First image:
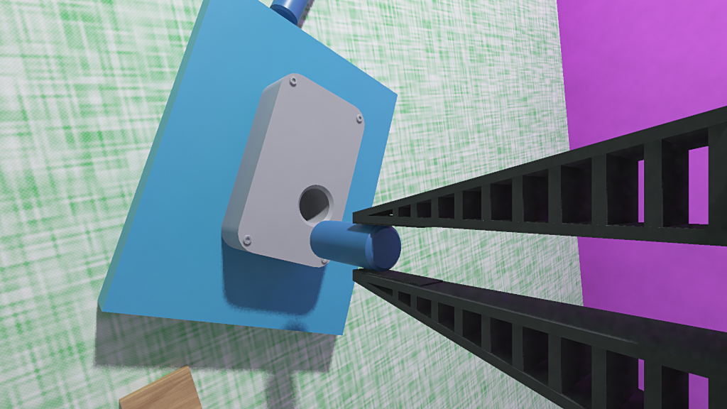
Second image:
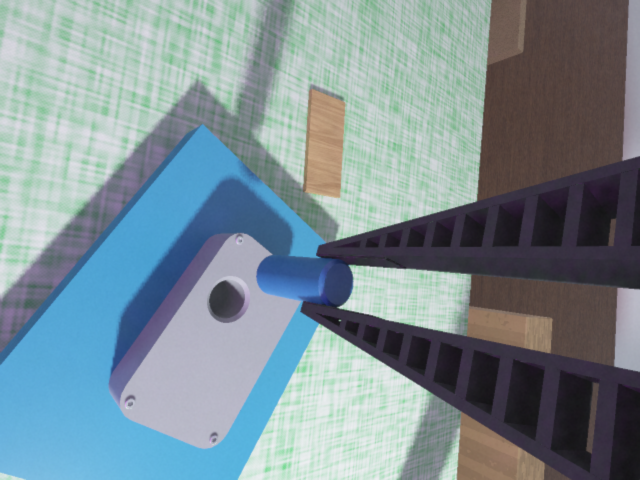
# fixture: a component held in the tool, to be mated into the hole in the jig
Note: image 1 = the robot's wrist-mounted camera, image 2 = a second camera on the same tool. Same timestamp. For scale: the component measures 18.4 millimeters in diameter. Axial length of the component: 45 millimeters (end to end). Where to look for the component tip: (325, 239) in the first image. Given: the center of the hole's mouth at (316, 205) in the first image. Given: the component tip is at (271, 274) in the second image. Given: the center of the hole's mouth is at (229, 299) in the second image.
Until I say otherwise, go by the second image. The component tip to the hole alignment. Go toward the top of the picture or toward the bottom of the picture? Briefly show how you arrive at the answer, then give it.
Tip at (271, 274), hole at (229, 299)
Gap along the axis ≈ 19.0 mm
Pushed straight in, it lands at (251, 271)
Its miss has a component of 31.3 px toward the top of the picture
Scale that way ≈ 2.05 px/mm
Offset = 31.3 / 2.05 = 15.3 mm
Answer: Down

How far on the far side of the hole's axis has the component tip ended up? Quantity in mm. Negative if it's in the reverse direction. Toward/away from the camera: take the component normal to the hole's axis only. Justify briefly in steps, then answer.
The second image: tip at (271, 274), hole at (229, 299)
The first image: tip at (325, 239), hole at (316, 205)
Let g be the gap along the axis, d the offset away from the second image's camera, and s the offset downward in the second image
s ≈ -15.2 mm
In the second image it looks 15.0 mm out along the axis: 0.46 g + 0.89 d + 0.08 s = 15.0
In the first image it looks 4.2 mm out along the axis: 0.53 g - 0.84 d - 0.09 s = 4.2
Solving: g = 18.8 mm, d = 8.5 mm
Answer: 8.5

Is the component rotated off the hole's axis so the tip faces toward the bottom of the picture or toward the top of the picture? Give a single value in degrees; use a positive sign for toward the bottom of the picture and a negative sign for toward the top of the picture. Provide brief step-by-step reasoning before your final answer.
Tip at (271, 274)
30 mm back along its center line: (313, 280)
If it were straight, that would be at (311, 279)
The difference has a component of 0.1 px toward the bottom of the picture
At about 2.48 px/mm, that's 0.1 / 2.48 = 0.0 mm
Its rear end leans asin(0.0 / 30) = 0° that way
Answer: 0
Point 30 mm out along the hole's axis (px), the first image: (350, 206)
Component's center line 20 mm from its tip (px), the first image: (348, 242)
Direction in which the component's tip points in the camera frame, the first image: [-0.60, 0.00, 0.80]
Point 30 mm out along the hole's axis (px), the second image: (261, 308)
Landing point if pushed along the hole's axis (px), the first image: (305, 236)

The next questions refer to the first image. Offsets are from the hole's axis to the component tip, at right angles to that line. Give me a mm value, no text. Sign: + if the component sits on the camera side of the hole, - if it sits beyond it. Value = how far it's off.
5.7
